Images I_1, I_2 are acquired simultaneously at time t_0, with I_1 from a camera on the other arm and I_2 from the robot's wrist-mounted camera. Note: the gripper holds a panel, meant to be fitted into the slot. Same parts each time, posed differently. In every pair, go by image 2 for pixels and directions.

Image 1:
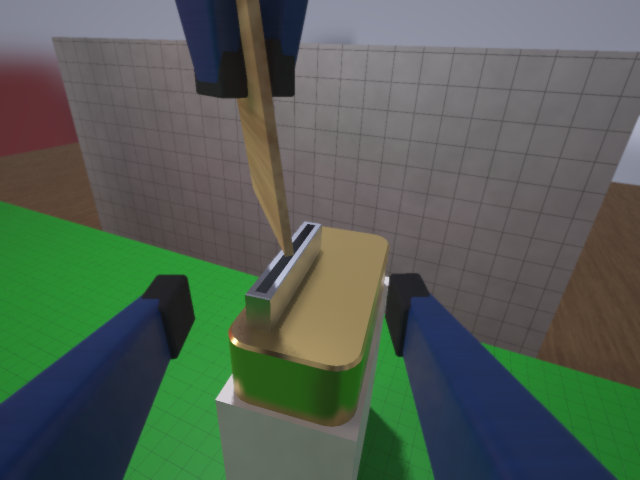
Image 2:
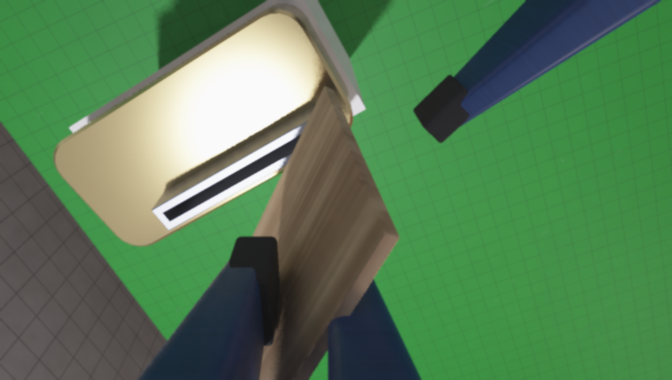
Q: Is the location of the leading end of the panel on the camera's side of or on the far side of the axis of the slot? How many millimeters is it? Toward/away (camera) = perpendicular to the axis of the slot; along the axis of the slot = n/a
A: 13.3 mm to the camera's side

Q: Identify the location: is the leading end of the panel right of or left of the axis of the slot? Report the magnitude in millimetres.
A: 12.8 mm right

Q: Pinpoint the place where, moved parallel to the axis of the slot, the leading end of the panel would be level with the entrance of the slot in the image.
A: [288, 151]

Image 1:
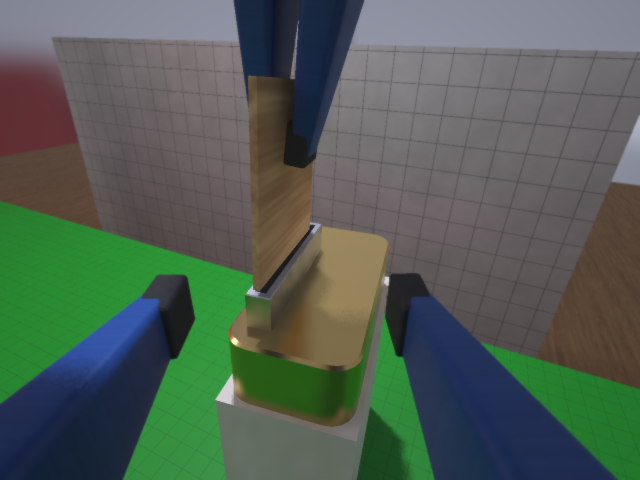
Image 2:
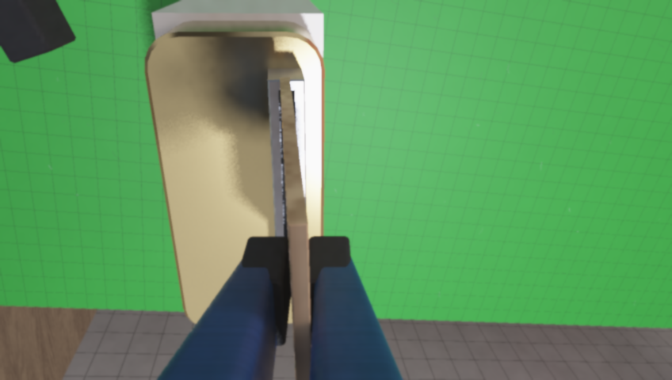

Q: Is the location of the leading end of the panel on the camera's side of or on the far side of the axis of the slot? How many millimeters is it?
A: 4.9 mm to the camera's side

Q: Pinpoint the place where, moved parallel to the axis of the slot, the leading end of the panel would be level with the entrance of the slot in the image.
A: [289, 179]

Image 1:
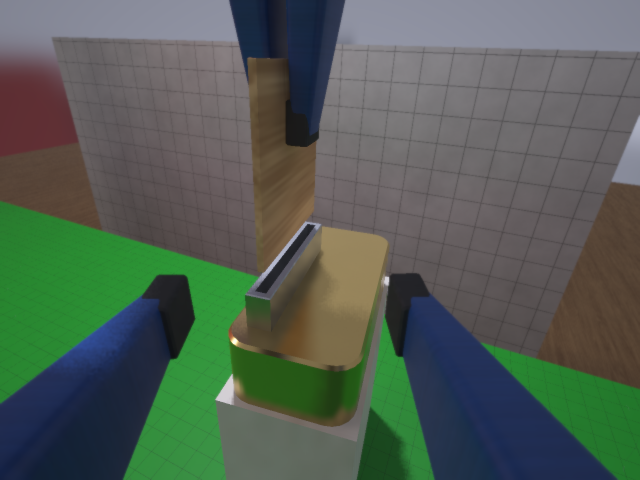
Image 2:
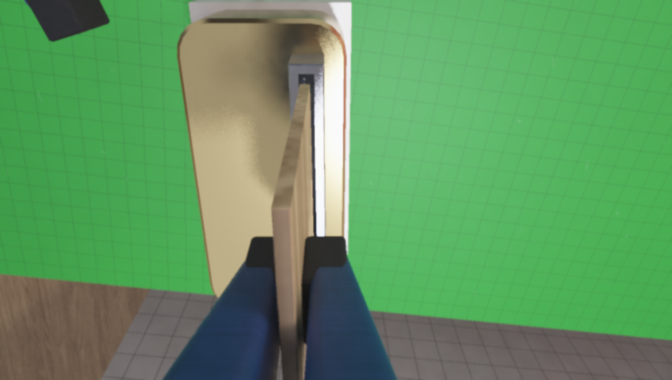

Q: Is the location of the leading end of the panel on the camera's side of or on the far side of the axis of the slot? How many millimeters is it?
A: 0.0 mm

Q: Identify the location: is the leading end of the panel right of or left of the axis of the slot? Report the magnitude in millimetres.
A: 0.0 mm

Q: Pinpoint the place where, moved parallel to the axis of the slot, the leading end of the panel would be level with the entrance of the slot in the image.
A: [308, 177]
